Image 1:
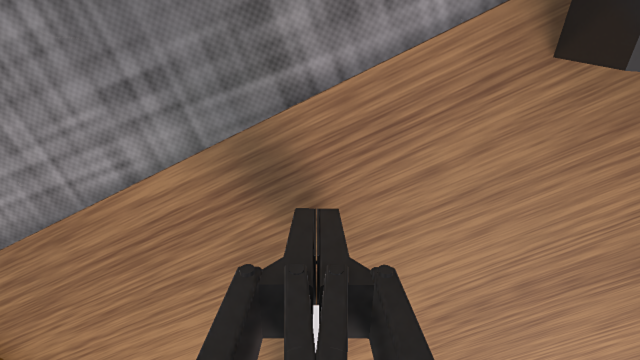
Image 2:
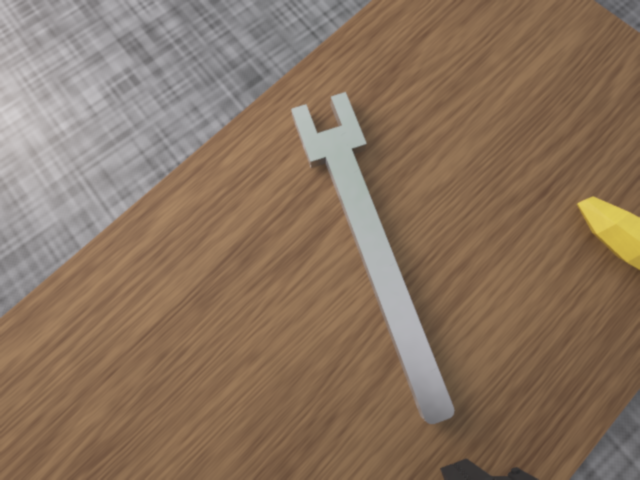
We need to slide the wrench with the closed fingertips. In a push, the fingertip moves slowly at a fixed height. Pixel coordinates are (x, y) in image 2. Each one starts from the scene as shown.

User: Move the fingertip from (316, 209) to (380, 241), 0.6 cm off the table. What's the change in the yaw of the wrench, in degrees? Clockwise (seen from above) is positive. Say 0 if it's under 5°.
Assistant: 0

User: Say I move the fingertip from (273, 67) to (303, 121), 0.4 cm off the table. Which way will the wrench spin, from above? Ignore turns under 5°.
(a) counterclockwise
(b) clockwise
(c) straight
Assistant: c
